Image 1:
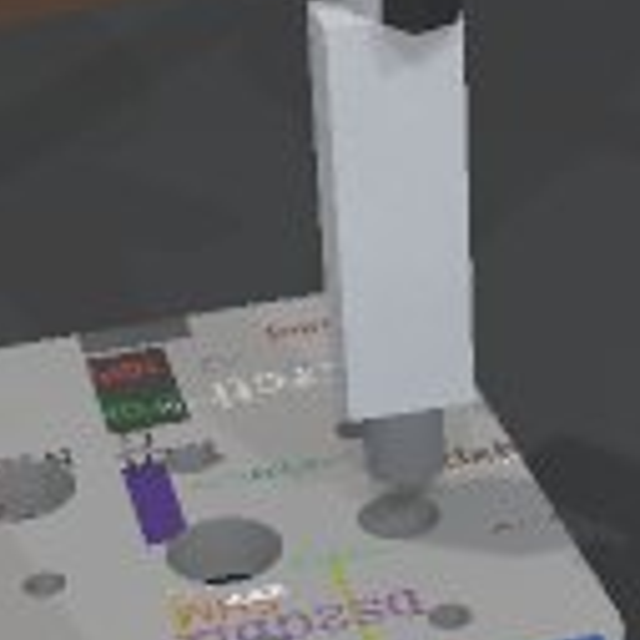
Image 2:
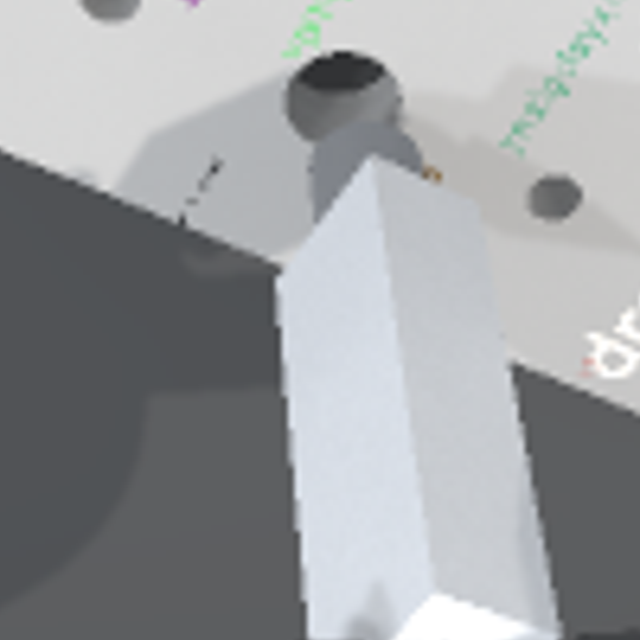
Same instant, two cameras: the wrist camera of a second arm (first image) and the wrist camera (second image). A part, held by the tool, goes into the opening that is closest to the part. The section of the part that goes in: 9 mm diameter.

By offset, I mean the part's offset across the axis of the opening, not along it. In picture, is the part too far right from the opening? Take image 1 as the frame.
Yes
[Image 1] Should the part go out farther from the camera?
No
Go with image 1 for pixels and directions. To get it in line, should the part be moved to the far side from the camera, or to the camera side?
To the camera side, 3.0 mm.
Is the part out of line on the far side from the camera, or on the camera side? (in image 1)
On the far side from the camera, 3.0 mm.
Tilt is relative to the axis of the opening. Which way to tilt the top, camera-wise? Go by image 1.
Toward the camera.
